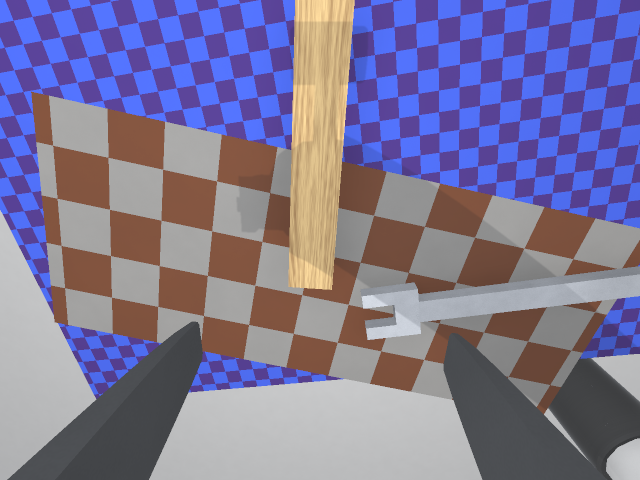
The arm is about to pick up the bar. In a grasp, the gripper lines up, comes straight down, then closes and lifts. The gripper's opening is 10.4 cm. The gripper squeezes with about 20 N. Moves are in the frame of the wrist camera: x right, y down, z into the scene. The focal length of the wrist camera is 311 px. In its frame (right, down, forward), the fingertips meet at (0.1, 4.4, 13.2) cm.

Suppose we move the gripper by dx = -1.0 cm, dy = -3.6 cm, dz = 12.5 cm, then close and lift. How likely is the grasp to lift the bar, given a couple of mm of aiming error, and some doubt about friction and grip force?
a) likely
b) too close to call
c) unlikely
b

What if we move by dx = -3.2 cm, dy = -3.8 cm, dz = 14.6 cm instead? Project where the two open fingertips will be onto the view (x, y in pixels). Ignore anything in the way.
(227, 245) and (343, 249)
